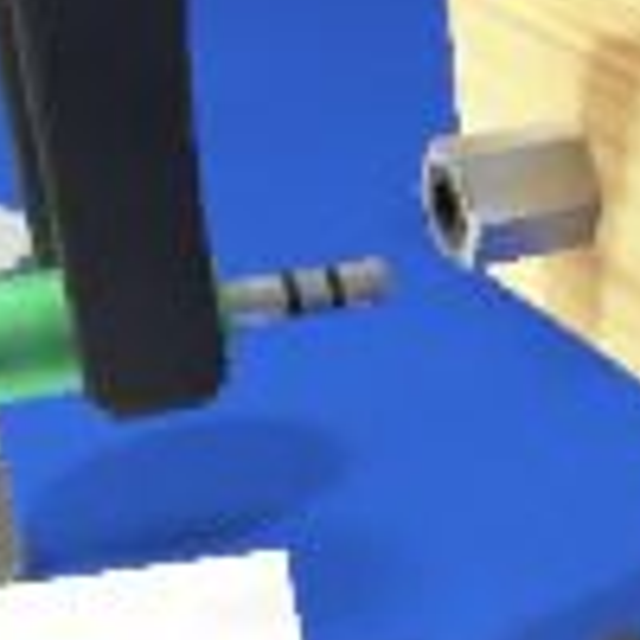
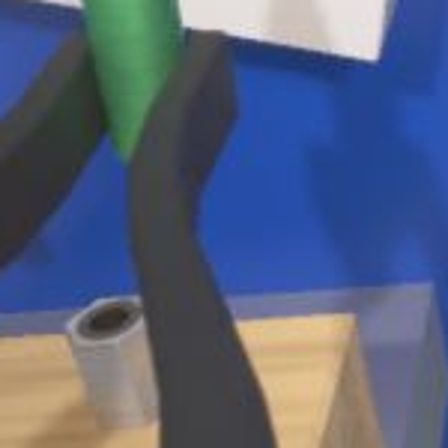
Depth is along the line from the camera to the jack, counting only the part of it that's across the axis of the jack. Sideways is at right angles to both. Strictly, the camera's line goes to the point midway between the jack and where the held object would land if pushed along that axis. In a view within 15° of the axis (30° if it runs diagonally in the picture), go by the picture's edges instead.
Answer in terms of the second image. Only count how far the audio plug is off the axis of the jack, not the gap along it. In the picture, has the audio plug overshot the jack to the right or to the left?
It has overshot to the right.
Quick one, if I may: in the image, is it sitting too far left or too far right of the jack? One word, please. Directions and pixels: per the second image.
right
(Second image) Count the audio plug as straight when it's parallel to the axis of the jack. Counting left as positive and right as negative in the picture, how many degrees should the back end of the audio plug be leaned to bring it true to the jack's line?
4°
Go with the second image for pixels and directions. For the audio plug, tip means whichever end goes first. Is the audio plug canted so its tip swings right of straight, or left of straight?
Left
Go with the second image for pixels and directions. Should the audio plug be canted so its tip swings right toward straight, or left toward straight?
Right
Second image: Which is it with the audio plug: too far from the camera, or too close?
Too far from the camera, 4 mm.
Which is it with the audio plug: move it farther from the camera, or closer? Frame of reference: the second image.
Move it closer to the camera, 4 mm.
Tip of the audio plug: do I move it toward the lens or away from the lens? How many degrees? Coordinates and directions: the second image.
Toward the lens, 3°
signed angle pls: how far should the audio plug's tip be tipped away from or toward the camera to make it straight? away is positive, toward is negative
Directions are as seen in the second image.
-3°
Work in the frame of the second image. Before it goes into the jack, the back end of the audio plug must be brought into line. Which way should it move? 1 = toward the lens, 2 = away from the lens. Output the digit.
2
